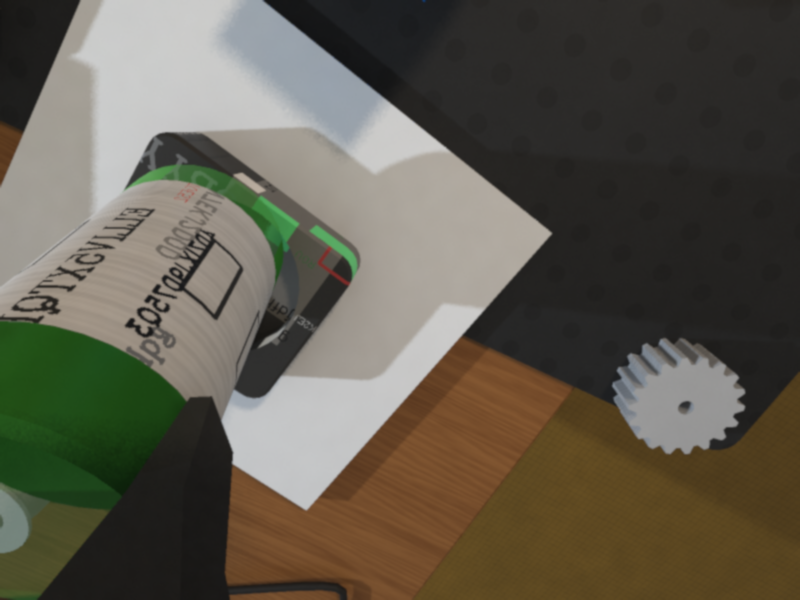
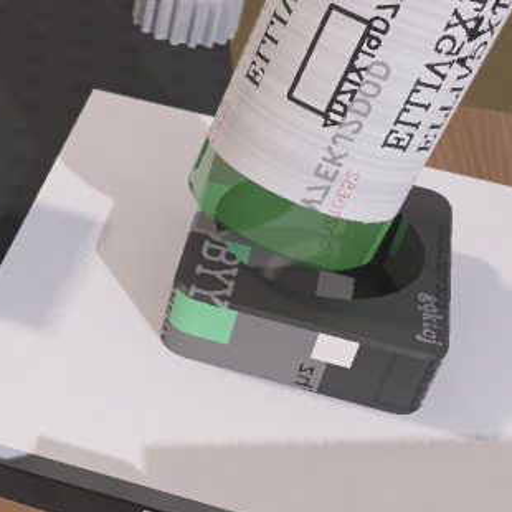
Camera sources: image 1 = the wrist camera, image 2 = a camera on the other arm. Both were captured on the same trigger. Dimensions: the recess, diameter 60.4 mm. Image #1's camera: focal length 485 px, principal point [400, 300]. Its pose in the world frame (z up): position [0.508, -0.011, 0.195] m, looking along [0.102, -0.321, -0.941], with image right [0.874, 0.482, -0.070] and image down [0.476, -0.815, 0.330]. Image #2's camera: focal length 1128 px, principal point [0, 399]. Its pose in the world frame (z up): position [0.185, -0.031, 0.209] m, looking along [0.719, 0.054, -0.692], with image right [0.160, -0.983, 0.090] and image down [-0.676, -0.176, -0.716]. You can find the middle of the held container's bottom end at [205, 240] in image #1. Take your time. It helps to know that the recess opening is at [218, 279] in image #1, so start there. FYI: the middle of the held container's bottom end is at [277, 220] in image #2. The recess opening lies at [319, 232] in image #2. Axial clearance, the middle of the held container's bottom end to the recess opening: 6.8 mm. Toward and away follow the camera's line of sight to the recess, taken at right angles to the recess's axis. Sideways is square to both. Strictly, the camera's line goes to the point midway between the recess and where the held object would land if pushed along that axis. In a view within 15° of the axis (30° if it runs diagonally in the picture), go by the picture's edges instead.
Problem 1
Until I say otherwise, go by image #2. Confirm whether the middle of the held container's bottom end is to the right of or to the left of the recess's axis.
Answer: Left
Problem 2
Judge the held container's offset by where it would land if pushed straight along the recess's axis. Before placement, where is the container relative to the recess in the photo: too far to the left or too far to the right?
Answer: It's too far to the left.
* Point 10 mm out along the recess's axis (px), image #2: [329, 203]
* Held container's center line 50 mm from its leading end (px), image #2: [362, 49]
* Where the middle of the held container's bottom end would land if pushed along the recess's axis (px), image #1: [213, 236]
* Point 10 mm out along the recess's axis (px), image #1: [206, 287]
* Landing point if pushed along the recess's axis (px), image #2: [271, 239]
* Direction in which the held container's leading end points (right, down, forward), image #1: [0.00, -0.56, 0.83]
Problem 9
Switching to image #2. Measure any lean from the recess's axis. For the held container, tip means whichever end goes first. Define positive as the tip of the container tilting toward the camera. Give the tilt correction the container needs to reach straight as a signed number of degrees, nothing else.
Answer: -13
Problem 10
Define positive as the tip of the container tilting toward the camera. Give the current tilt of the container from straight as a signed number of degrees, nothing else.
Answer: 13
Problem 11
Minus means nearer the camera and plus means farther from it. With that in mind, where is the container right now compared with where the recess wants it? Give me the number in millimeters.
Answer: -10.4 mm
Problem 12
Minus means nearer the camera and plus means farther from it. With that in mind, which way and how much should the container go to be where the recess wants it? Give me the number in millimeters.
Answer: +10.4 mm
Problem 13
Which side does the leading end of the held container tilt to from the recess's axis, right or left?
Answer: Left
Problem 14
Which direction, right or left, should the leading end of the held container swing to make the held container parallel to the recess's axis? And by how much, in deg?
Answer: Right, 8°
